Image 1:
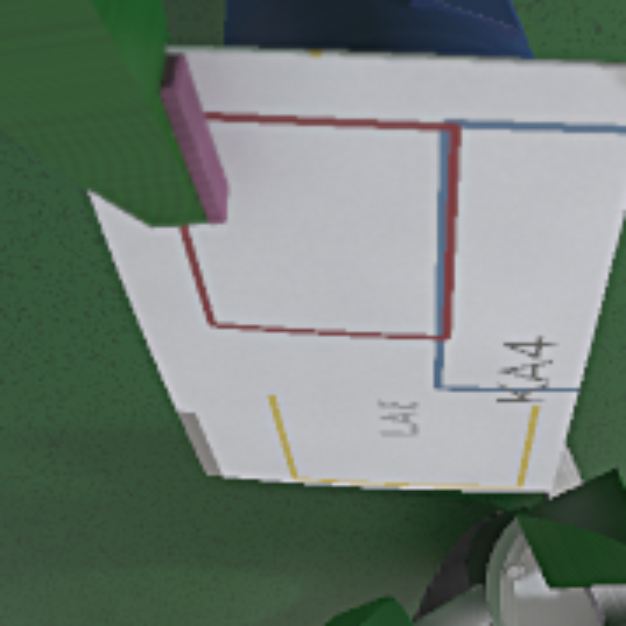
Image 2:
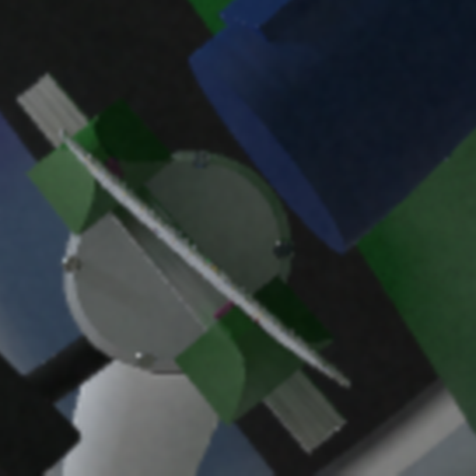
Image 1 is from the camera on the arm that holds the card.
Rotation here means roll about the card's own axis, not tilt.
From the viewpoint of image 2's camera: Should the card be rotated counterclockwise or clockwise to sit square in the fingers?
Clockwise
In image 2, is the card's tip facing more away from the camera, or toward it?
Toward
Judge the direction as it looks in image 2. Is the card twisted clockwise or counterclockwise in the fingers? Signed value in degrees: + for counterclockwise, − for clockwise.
7
